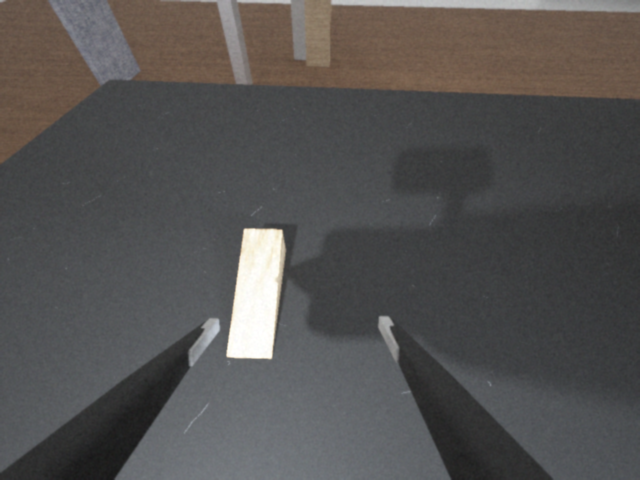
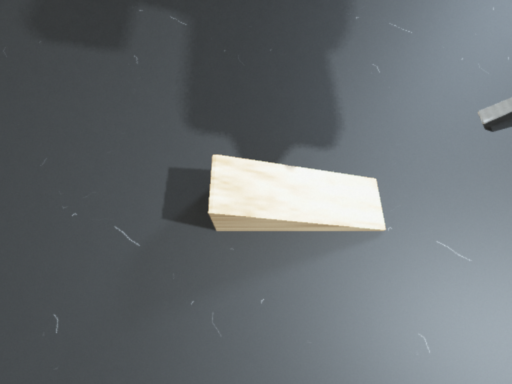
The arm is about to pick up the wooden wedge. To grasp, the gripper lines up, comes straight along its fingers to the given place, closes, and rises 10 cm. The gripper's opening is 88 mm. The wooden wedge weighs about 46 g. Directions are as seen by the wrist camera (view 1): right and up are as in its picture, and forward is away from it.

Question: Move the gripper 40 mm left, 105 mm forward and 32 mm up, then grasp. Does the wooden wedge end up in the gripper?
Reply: Yes

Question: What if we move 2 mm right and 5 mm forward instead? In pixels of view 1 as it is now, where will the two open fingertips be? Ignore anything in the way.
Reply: (225, 321) and (379, 319)

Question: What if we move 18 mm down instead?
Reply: (219, 357) and (378, 355)
